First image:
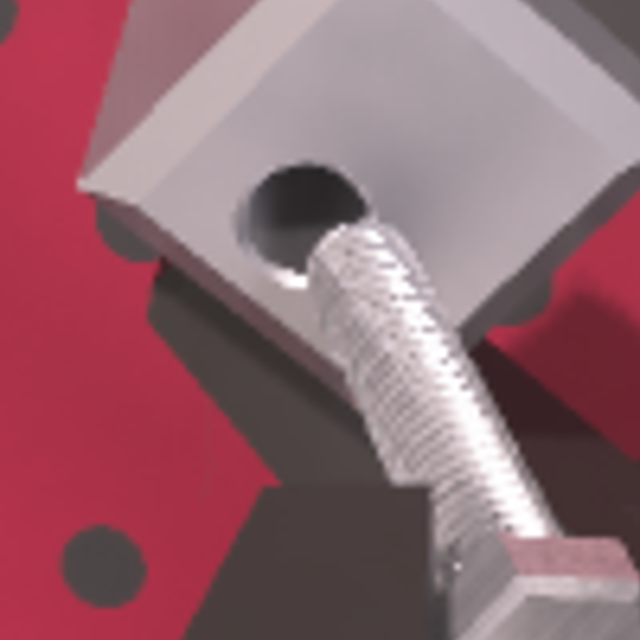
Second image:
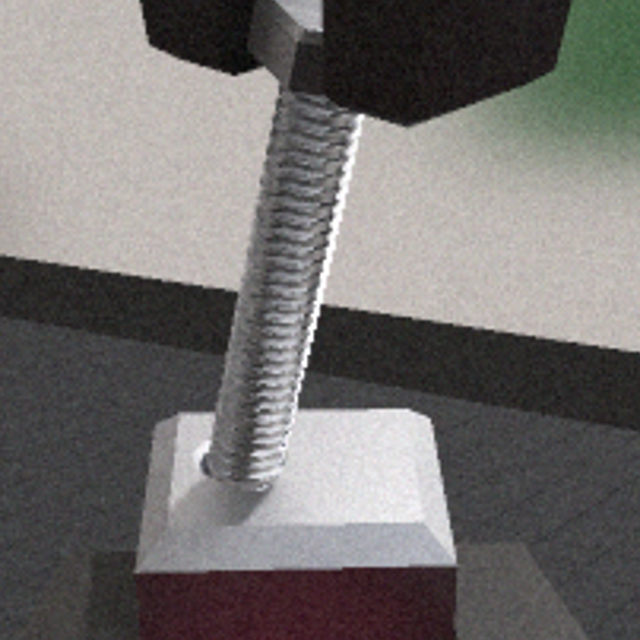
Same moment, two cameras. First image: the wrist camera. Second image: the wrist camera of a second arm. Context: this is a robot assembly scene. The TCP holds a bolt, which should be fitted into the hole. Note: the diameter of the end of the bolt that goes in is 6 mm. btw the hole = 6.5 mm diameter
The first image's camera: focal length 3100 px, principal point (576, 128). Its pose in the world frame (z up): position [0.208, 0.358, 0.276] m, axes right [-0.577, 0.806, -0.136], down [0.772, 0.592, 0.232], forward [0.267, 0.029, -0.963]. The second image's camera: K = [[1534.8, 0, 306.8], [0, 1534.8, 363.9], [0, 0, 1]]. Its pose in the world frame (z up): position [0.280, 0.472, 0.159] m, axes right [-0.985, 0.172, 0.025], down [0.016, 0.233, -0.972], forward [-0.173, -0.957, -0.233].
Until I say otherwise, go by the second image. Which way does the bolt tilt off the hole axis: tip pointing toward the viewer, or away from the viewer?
Away

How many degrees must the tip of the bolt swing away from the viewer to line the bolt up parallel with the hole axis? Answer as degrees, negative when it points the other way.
-11

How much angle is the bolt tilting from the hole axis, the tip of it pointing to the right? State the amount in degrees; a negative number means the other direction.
-11

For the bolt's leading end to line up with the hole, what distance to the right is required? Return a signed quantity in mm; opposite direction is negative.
-0.2

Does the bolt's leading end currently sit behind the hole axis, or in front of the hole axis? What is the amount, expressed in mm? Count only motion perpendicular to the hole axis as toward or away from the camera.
3.5 mm in front

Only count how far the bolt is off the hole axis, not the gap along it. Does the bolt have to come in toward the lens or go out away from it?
out
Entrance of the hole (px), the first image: (306, 224)
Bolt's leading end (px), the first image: (359, 270)
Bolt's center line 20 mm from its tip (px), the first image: (449, 456)
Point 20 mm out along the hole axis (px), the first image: (278, 421)
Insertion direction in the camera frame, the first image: [-0.01, -0.43, 0.90]
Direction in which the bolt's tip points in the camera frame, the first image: [-0.27, -0.39, 0.88]
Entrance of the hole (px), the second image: (240, 457)
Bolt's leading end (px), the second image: (243, 467)
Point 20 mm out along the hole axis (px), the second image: (230, 226)
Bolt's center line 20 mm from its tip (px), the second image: (288, 257)
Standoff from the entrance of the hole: 1.1 mm
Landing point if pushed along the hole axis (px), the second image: (243, 479)
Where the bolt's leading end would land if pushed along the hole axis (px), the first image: (360, 259)
